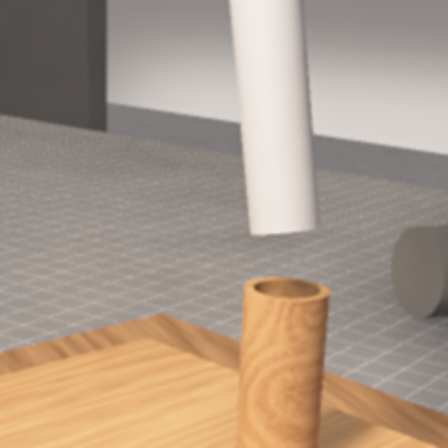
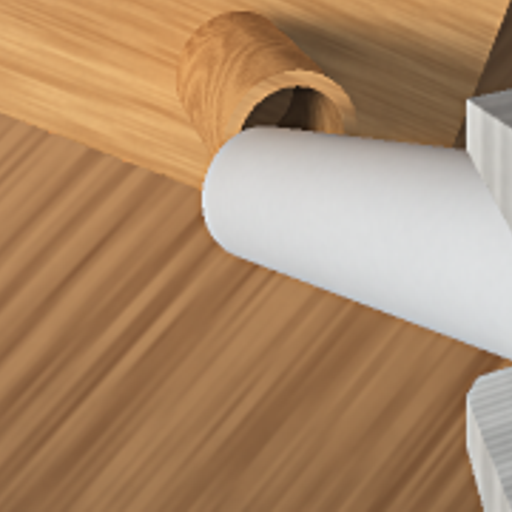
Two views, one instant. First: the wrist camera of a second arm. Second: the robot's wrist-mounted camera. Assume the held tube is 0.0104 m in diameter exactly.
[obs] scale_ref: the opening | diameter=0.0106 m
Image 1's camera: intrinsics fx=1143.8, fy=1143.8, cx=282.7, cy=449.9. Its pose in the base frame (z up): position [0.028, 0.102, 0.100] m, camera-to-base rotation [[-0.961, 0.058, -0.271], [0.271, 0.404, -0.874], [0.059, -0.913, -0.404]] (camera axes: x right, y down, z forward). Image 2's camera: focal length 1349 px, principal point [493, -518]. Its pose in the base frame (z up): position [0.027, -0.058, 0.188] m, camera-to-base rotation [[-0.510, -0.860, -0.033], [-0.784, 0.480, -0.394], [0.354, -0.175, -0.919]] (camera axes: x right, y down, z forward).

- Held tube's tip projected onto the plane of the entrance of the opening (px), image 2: [238, 158]
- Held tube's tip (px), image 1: [285, 230]
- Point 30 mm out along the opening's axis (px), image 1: [299, 88]
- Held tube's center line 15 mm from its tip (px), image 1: [276, 126]
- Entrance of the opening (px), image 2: [291, 144]
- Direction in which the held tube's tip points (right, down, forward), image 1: [0.08, 0.97, 0.23]
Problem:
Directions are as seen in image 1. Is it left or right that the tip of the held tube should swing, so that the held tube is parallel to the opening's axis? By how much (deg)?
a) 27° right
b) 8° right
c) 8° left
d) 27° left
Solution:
c
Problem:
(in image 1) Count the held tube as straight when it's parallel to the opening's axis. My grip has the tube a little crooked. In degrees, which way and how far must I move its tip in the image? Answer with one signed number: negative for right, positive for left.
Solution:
8°
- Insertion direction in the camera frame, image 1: [-0.06, 0.91, 0.40]
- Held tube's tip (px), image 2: [260, 191]
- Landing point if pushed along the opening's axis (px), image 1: [281, 297]
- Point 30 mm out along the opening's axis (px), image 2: [377, 253]
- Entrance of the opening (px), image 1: [286, 288]
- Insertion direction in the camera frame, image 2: [-0.35, 0.18, 0.92]
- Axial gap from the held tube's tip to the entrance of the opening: 10.2 mm
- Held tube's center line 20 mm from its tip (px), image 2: [346, 212]
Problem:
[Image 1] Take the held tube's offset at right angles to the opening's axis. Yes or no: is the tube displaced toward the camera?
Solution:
Yes
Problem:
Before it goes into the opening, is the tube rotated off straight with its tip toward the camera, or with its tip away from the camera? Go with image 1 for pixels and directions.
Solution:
It's rotated with its tip toward the camera.
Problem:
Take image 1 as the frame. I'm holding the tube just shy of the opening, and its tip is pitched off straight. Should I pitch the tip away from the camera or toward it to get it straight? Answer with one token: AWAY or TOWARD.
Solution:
AWAY
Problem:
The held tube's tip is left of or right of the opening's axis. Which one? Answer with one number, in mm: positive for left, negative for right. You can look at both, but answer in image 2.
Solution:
5.1
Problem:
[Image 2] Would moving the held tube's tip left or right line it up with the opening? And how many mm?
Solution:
5.1 mm right
